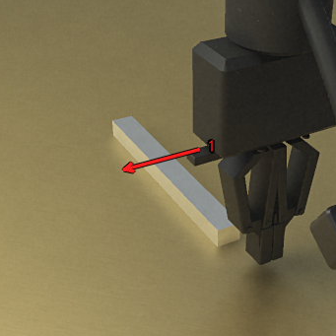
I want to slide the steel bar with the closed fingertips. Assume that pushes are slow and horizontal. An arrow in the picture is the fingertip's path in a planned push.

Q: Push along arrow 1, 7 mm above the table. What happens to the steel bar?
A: It slides, and turns counterclockwise by about 30° (seen from above).
